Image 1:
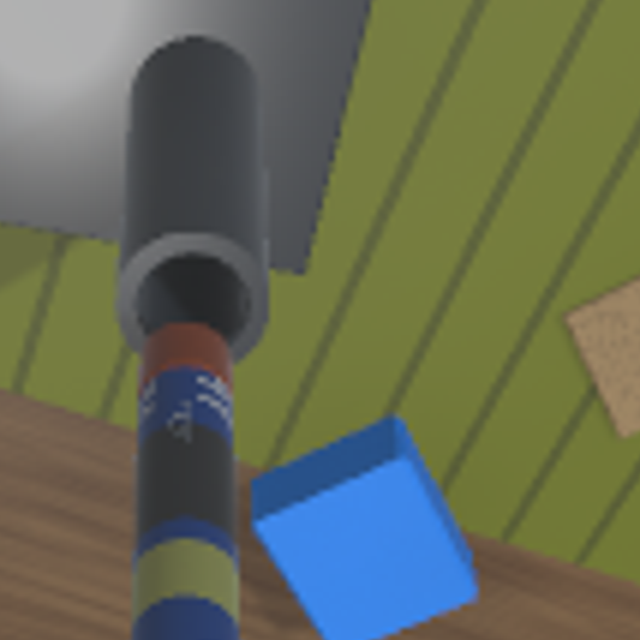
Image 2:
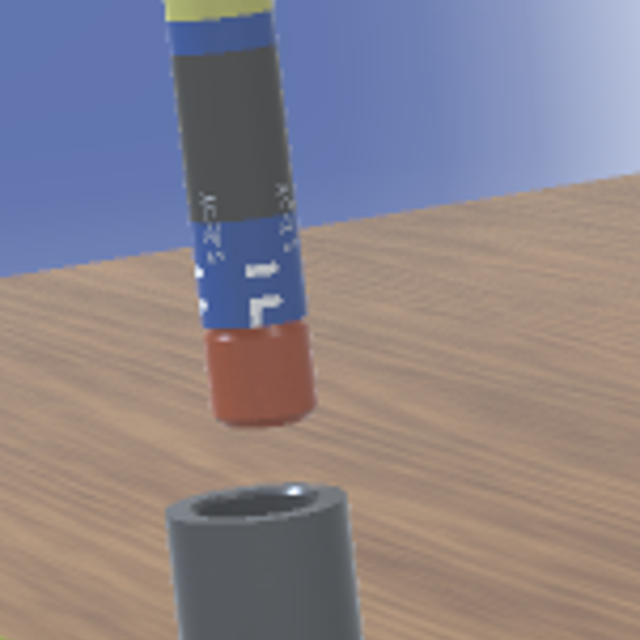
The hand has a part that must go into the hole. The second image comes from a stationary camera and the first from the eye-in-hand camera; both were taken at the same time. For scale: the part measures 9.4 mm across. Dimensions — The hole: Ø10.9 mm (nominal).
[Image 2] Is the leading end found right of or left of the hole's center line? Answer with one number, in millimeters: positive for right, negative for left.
+2
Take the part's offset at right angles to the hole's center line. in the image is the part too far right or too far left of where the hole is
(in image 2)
too far right
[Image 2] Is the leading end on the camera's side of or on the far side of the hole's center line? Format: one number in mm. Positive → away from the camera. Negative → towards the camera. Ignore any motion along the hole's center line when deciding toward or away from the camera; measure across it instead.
+1
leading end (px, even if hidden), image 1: (185, 358)
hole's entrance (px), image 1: (192, 306)
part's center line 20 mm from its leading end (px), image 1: (185, 475)
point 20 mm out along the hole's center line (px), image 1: (191, 415)
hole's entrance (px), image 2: (255, 502)
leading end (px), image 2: (266, 421)
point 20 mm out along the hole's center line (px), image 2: (229, 277)
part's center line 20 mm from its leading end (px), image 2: (240, 194)
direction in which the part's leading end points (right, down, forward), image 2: [0.12, 0.99, 0.06]
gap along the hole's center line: 7 mm
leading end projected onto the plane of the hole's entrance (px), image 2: (275, 499)
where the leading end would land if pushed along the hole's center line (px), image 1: (186, 322)
